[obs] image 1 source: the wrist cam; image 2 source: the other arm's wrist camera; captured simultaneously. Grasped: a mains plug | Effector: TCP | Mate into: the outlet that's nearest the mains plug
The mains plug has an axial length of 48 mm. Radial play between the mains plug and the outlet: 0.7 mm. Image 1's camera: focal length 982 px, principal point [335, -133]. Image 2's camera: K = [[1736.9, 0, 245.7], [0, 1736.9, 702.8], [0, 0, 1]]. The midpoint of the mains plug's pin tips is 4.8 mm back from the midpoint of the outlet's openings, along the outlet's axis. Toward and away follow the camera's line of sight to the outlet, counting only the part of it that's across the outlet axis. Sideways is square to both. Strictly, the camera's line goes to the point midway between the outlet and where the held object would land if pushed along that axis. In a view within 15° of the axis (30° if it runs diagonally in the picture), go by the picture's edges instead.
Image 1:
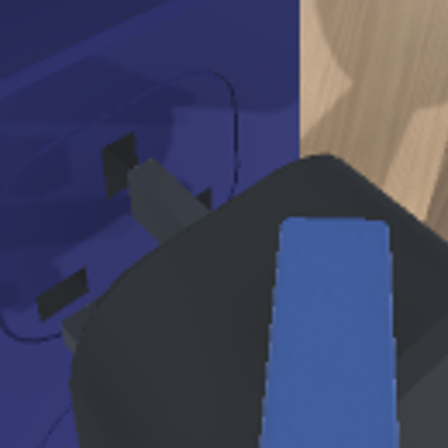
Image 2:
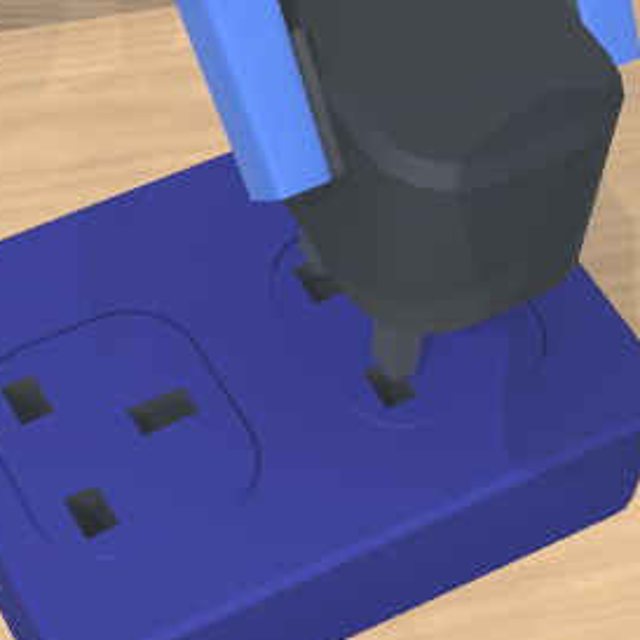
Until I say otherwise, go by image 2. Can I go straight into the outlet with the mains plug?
Yes. It's lined up and straight, so push it straight in.
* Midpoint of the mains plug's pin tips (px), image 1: [144, 223]
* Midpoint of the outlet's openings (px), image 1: [125, 204]
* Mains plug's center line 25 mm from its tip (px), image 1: [259, 343]
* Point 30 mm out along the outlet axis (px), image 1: [260, 343]
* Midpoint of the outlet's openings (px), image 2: [407, 308]
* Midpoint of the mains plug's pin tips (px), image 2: [410, 288]
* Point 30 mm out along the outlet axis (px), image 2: [430, 168]
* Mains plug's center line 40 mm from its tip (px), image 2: [442, 86]
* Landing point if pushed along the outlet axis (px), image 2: [407, 308]
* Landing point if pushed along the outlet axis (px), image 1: [125, 204]
